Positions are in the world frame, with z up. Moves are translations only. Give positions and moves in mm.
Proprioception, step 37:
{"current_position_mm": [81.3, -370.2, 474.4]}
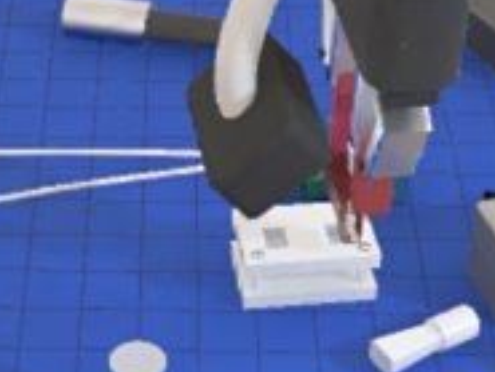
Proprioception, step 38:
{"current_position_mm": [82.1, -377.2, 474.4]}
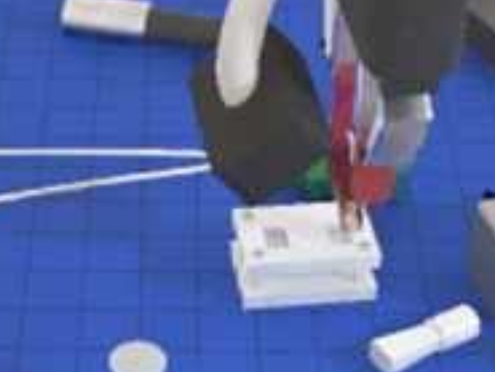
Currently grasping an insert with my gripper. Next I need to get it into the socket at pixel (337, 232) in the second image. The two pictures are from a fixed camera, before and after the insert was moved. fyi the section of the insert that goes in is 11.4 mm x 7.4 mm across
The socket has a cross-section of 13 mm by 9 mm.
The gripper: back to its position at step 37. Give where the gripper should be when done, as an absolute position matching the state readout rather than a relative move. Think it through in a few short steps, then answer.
Now at [82.1, -377.2, 474.4]
Move by [-0.8, 7.0, 0.0]
x: 82.1 - 0.8 = 81.3
y: -377.2 + 7.0 = -370.2
z: 474.4 + 0.0 = 474.4
=> [81.3, -370.2, 474.4]
